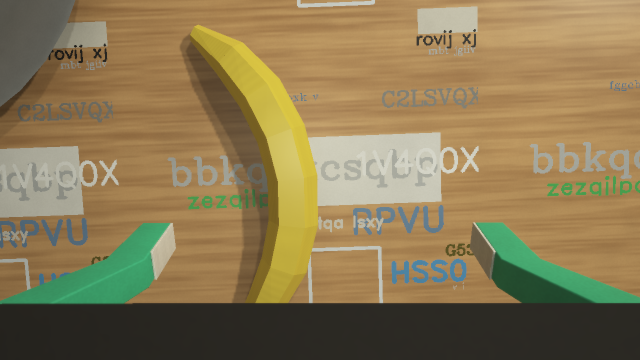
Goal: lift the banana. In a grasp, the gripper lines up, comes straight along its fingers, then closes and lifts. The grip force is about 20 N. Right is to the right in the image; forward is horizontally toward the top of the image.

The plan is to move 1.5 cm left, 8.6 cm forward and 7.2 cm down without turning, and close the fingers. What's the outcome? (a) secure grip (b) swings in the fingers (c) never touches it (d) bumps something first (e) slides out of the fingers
c
